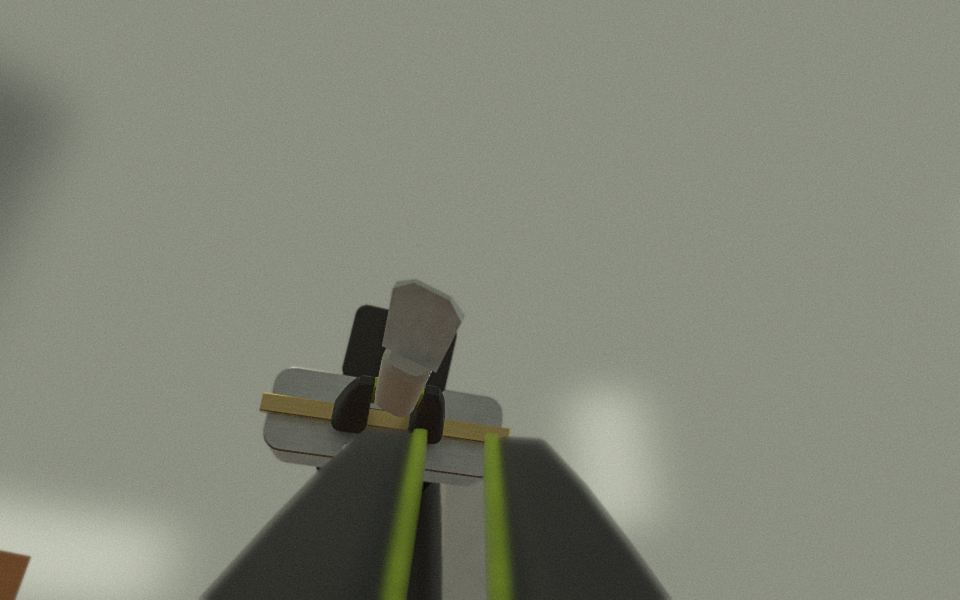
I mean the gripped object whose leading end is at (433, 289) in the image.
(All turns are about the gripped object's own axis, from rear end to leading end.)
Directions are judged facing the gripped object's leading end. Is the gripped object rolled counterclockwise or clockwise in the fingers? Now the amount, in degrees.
18.1° clockwise
